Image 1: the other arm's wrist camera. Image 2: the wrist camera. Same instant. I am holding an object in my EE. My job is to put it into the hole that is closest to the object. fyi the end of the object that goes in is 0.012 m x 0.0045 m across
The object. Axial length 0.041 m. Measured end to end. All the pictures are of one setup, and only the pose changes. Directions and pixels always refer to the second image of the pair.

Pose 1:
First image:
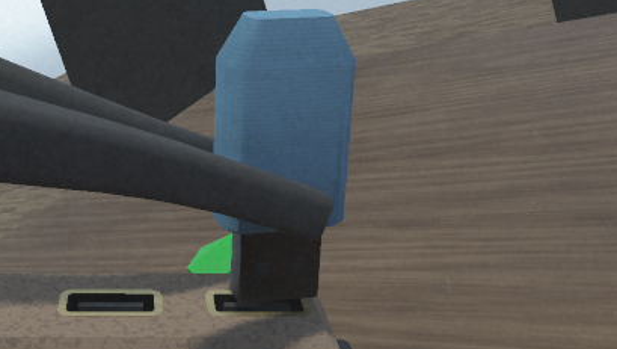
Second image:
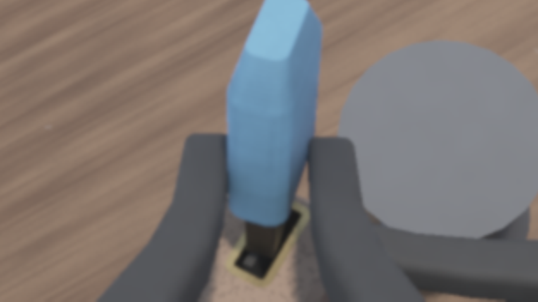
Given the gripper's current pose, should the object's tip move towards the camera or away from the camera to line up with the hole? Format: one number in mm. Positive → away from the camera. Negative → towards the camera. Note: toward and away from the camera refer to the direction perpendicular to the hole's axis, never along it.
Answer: -2.5
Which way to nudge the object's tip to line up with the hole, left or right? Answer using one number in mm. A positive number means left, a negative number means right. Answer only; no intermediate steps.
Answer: 0.3
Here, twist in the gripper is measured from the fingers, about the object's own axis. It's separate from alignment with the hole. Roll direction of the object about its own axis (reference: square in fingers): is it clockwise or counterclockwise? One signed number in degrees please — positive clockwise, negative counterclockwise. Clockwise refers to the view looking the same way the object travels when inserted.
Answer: 16
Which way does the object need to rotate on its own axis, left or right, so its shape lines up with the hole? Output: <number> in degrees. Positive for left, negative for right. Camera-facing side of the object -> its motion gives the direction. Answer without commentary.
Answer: 11
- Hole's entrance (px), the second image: [268, 238]

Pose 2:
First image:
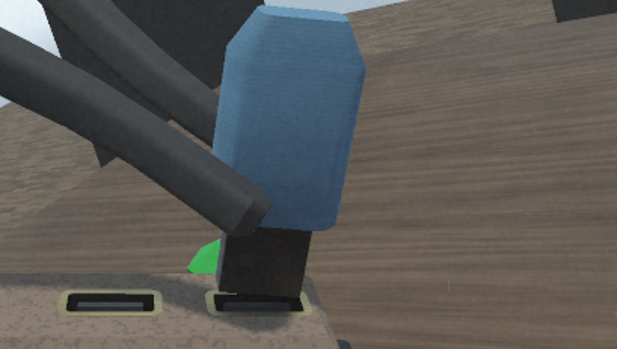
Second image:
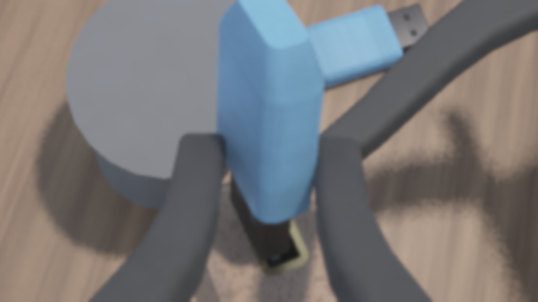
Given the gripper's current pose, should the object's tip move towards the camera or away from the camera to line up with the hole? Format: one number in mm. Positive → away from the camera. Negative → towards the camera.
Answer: 0.8
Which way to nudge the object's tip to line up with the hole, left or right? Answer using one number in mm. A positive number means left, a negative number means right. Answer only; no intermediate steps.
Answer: -1.6
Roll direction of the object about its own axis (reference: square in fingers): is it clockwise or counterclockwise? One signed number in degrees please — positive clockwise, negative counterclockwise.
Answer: -26
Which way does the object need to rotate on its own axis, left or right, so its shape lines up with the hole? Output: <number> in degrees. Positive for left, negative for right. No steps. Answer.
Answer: 2
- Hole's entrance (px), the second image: [269, 226]

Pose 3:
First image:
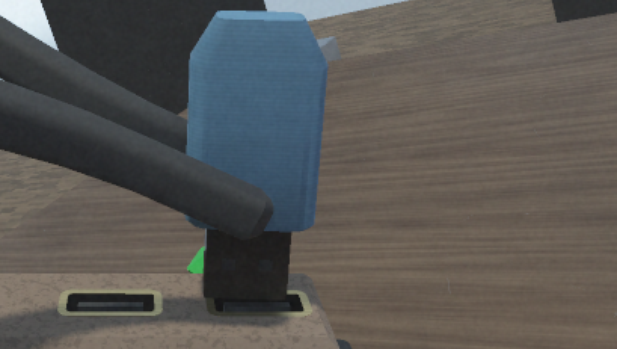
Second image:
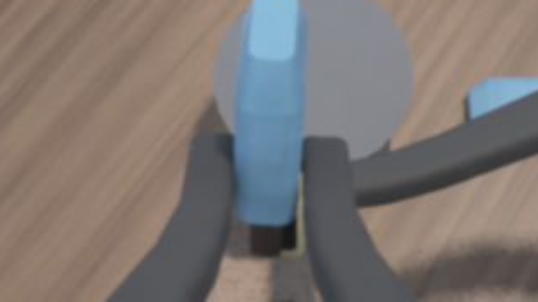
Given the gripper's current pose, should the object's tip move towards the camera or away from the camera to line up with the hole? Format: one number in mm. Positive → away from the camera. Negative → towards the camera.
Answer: 1.8
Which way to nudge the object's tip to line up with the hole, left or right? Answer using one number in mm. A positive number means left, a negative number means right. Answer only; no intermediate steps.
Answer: -1.8
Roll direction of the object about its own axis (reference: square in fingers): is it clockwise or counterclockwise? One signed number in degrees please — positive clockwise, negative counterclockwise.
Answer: 2
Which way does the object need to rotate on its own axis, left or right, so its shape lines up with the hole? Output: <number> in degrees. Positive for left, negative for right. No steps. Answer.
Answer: -2
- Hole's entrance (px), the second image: [280, 212]

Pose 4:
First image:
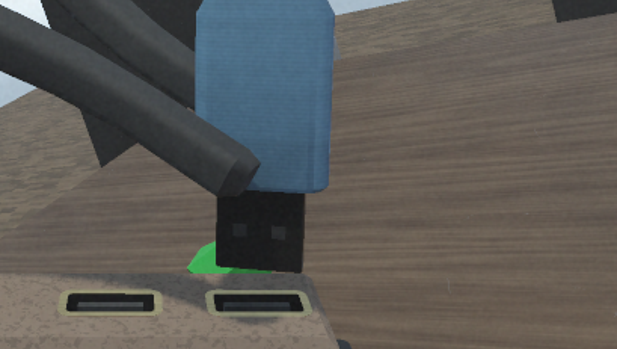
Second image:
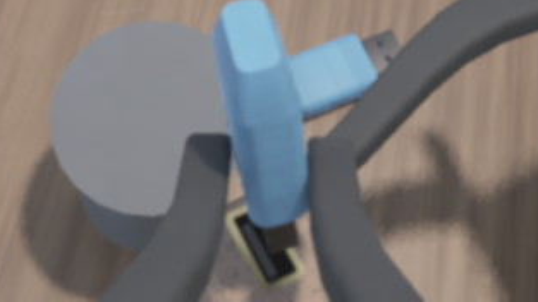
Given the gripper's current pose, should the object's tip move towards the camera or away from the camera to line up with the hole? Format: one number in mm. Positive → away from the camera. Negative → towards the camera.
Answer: -0.5
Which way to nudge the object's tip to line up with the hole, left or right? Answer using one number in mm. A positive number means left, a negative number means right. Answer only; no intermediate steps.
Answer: 1.4
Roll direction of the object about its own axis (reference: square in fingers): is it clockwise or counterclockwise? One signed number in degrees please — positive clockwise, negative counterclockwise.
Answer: -15
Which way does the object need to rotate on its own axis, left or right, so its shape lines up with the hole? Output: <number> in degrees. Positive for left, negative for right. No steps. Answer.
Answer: -13
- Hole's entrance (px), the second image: [264, 244]
